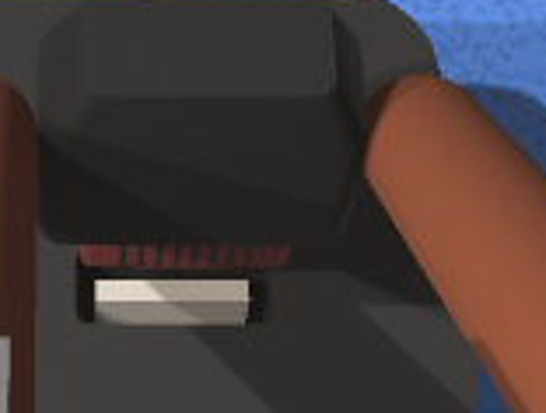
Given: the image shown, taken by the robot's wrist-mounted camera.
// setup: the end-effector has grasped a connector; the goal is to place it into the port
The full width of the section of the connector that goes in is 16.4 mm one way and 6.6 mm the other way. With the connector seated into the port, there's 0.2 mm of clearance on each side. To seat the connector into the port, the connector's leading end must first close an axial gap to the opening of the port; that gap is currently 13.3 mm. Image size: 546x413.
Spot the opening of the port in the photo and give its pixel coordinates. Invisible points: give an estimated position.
(173, 286)

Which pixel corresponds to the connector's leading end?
(182, 231)

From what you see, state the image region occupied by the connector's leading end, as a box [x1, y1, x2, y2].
[80, 195, 287, 269]

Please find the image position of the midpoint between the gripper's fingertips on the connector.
(193, 129)

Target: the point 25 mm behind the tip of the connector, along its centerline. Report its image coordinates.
(204, 66)

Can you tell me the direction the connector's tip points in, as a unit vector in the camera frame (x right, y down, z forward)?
[0.00, 0.52, 0.86]

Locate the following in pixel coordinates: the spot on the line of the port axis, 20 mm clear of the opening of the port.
(187, 173)

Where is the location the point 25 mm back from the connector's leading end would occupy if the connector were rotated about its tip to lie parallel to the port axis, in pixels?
(204, 66)

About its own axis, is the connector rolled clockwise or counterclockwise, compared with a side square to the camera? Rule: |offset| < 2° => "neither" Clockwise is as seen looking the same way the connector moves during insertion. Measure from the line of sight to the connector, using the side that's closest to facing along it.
Counterclockwise

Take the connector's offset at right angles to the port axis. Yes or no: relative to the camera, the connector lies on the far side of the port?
No

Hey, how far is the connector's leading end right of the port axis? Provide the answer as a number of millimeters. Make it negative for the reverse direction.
+0.2

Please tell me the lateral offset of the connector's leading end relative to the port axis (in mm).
1.6 mm
